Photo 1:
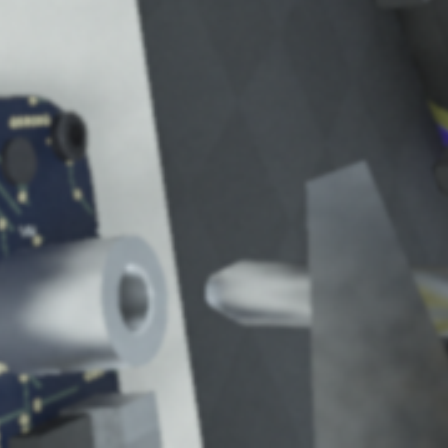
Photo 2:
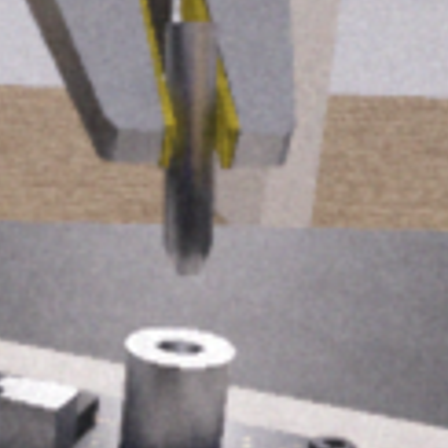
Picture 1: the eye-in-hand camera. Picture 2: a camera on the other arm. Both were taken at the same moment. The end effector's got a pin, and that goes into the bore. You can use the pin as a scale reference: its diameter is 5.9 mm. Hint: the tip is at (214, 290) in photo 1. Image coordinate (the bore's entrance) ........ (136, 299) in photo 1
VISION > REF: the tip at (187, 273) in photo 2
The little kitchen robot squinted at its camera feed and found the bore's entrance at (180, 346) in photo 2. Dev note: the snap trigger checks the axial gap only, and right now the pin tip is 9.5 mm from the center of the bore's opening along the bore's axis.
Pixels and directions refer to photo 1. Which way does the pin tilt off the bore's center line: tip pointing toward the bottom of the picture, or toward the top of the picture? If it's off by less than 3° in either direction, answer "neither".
Up
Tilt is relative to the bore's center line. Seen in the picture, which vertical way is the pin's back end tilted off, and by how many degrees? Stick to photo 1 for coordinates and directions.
Down, 7°
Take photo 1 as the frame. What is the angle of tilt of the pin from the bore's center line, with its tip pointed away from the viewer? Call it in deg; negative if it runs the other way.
3
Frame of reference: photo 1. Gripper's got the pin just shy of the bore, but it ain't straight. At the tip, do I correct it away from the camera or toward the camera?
Toward
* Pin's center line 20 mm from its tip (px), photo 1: (397, 298)
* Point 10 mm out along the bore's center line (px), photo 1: (218, 290)
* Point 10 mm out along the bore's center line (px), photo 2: (188, 268)
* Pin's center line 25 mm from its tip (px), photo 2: (191, 60)
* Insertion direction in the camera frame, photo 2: [-0.03, 0.93, 0.37]
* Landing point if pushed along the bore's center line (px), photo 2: (179, 346)
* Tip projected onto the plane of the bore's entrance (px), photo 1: (136, 299)
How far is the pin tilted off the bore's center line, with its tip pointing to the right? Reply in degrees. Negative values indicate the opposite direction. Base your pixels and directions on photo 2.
5
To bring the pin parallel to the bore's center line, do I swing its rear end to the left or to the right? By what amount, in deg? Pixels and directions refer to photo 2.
Right, 5°
